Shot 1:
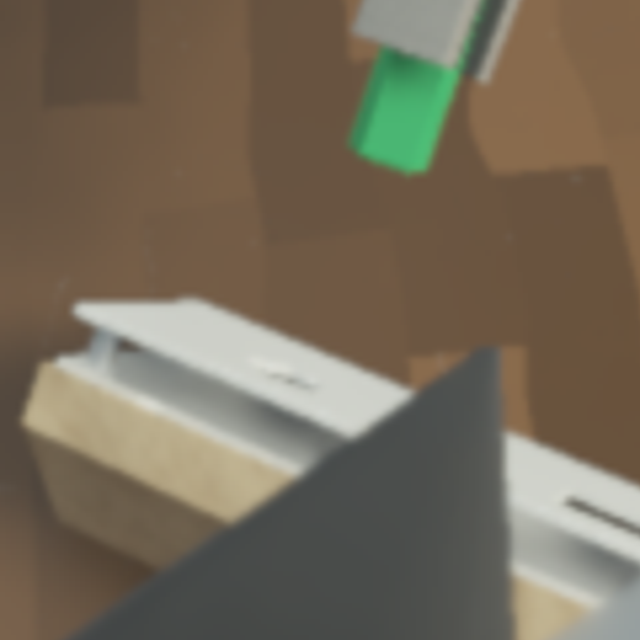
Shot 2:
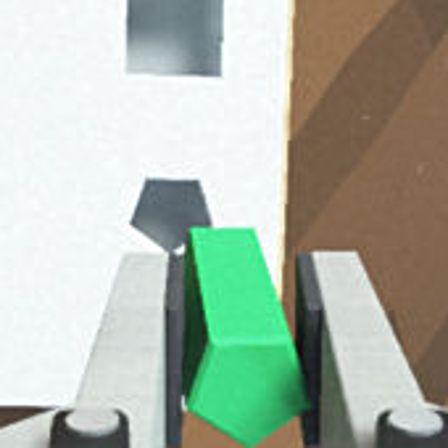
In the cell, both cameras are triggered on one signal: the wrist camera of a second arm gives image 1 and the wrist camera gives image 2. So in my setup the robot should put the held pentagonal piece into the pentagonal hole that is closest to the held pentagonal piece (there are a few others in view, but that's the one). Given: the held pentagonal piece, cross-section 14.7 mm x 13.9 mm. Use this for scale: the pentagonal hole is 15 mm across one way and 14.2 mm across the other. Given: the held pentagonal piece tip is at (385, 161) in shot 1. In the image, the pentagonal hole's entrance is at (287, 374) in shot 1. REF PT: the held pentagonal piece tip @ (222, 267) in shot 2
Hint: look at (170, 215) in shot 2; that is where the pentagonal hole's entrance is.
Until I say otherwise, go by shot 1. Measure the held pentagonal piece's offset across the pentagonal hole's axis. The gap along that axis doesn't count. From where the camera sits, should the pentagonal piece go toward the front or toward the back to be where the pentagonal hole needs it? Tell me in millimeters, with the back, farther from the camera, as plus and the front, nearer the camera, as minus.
+10.2 mm
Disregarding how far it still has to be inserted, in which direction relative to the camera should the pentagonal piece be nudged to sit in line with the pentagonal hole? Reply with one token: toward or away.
away
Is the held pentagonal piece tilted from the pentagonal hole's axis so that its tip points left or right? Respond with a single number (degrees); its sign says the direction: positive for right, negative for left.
2
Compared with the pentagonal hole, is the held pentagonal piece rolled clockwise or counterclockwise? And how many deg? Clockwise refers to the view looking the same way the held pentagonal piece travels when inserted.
Counterclockwise, 2°
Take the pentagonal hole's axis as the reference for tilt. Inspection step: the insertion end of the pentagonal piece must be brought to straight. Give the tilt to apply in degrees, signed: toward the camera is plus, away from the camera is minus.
4°
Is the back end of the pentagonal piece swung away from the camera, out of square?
No
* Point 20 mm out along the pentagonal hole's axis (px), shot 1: (324, 274)
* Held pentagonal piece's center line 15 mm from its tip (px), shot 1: (412, 81)
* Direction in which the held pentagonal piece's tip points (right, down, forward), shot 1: [-0.32, 0.92, 0.21]
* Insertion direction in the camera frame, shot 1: [-0.35, 0.93, 0.14]
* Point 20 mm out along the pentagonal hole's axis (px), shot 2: (166, 253)
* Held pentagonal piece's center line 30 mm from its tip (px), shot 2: (242, 355)
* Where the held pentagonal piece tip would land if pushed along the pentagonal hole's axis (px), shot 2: (220, 181)
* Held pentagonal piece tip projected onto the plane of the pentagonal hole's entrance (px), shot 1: (301, 390)
